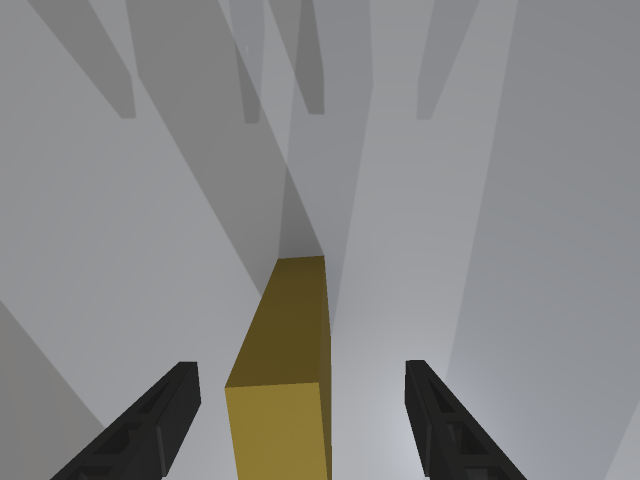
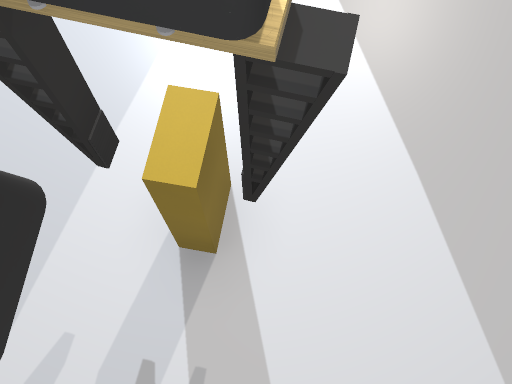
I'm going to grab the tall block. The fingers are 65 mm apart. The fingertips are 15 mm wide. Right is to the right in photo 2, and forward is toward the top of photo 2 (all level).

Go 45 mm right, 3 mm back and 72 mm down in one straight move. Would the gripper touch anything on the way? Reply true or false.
true
